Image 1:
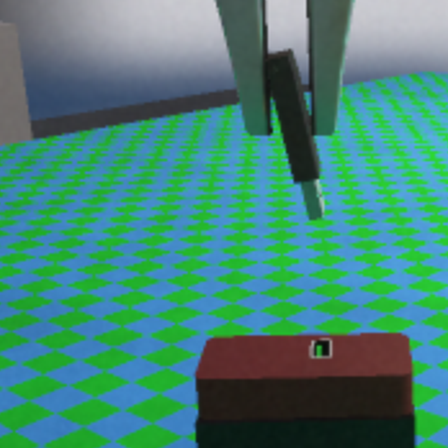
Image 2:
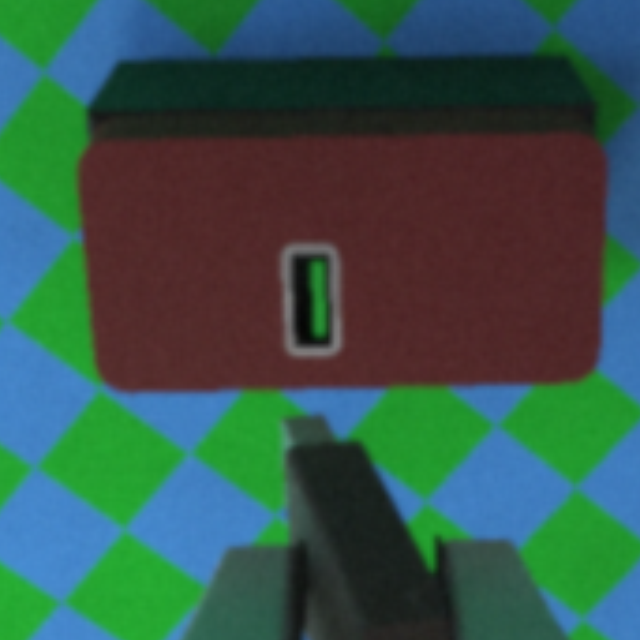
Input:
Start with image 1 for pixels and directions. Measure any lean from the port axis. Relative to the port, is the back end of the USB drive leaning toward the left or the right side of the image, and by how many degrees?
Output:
Toward the left side, 11 degrees
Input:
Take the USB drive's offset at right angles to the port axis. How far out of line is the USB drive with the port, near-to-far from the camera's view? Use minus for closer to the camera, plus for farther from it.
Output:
+3.9 mm
